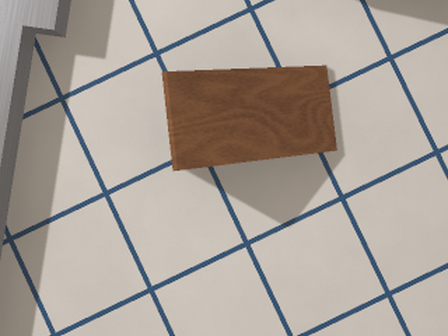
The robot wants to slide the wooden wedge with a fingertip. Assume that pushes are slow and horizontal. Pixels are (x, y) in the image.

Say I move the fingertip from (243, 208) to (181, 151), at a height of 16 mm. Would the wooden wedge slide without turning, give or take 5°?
No.
